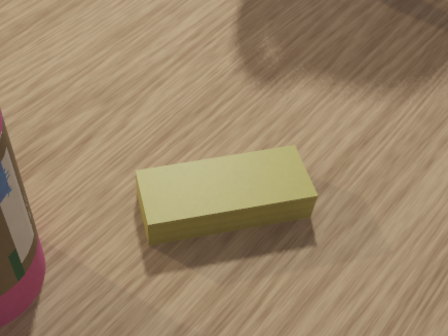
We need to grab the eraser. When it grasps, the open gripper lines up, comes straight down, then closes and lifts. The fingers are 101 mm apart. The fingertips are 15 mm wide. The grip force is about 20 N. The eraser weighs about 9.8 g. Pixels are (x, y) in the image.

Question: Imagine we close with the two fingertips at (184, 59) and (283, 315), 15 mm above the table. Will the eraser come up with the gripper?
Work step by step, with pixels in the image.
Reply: Way in: clear.
Between the pads: nothing. They close 4 mm short of it.
Answer: No.
